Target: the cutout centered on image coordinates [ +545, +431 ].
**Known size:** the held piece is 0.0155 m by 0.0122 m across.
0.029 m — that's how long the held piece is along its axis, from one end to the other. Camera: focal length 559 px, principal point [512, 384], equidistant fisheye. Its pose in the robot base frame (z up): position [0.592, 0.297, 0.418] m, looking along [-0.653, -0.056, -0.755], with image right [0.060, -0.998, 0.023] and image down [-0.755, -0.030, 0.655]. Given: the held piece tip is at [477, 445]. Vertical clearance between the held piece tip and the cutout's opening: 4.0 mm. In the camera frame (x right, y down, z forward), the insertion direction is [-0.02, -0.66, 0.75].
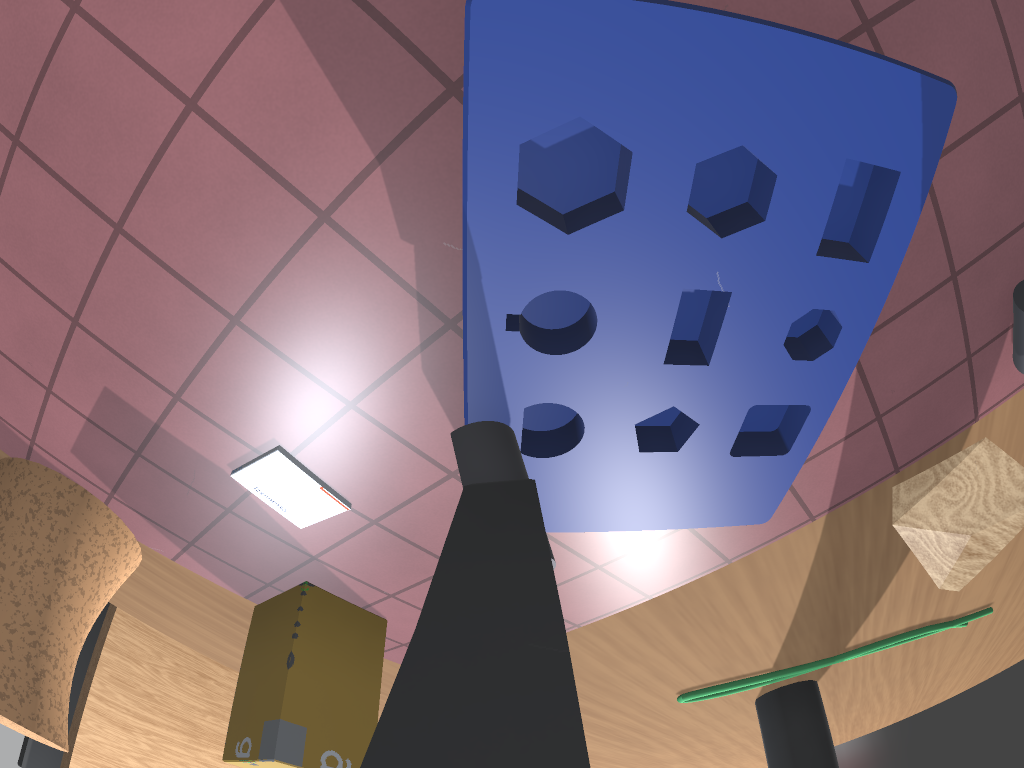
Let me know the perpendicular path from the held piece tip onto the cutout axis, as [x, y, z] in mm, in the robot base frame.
[0.2, -13.8, 0.0]
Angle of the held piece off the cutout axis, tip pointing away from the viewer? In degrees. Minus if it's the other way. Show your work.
If it were straight, the held piece would be seen about 47° from end-on
It's seen about 56° from end-on
Its tail end leans 56 - 47 = 9° away from the viewer, so its tip points toward the viewer
=> -9
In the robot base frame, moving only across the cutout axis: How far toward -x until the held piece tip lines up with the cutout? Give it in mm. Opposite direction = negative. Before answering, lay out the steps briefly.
Move to the right ≈ 13.8 mm, along [0.08, -1.00, 0.00]
Move away from the viewer ≈ 0.9 mm, along [-1.00, -0.08, 0.00]
x: 13.8 × 0.08 + 0.9 × -1.0 = 0.2 mm
=> -0.2
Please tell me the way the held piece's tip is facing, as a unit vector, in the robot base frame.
[0.13, 0.23, -0.96]
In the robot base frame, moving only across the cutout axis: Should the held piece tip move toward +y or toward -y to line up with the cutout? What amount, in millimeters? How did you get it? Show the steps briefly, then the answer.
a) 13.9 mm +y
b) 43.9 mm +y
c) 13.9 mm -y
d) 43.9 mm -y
Move to the right ≈ 13.8 mm, along [0.08, -1.00, 0.00]
Move away from the viewer ≈ 0.9 mm, along [-1.00, -0.08, 0.00]
y: 13.8 × -1.0 + 0.9 × -0.08 = -13.9 mm
=> c
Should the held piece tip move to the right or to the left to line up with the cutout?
Right
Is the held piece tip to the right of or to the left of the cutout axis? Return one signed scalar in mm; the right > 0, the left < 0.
-13.8
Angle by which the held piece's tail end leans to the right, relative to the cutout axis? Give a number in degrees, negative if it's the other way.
13
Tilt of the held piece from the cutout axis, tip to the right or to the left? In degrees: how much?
Left, 13°
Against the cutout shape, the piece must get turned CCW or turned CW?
CW
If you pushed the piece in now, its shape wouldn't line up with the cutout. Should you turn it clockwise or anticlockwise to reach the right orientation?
Turn it clockwise.
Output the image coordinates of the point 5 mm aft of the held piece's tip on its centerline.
[483, 465]
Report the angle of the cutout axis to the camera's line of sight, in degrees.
46°
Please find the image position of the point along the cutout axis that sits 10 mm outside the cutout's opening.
[548, 468]
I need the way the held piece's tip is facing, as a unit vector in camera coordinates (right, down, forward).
[-0.25, -0.74, 0.63]
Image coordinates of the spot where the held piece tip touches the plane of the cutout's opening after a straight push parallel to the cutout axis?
[478, 430]
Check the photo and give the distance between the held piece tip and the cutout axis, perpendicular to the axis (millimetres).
13.8 mm
